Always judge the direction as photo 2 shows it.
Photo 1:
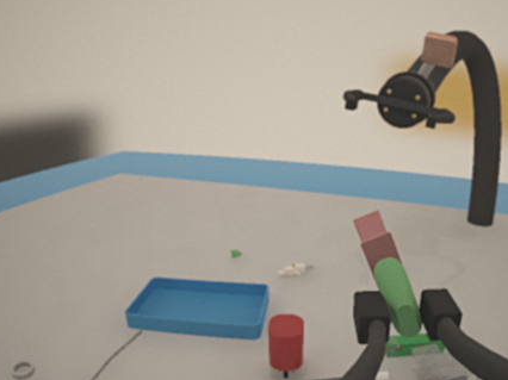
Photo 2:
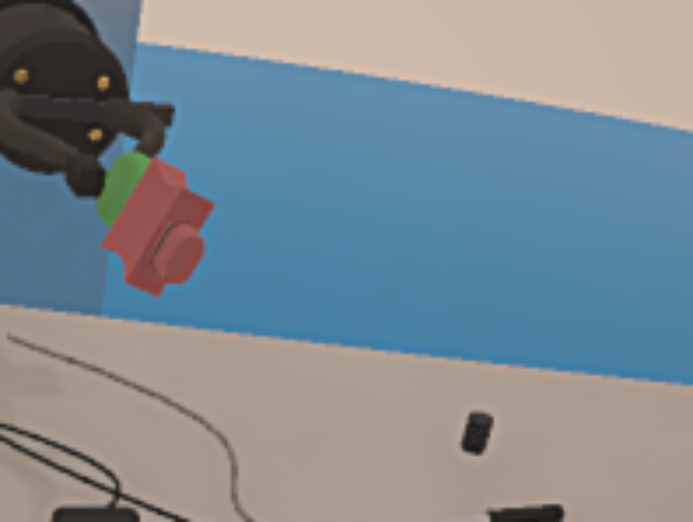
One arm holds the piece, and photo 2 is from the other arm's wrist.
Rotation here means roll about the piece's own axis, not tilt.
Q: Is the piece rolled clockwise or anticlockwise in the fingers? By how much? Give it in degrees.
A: clockwise, 23 degrees
